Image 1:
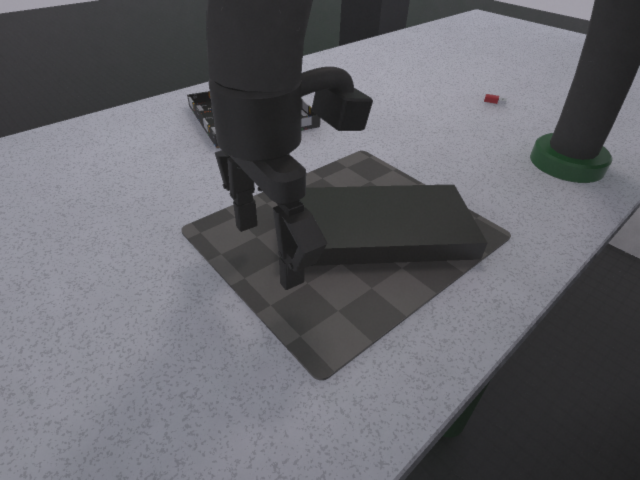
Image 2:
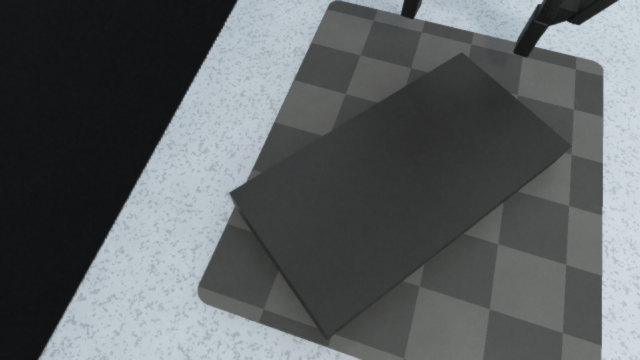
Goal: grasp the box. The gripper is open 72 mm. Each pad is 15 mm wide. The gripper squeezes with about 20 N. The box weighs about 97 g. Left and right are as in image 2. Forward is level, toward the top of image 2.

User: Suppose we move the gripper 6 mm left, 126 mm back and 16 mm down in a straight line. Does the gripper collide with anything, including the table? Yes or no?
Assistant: Yes
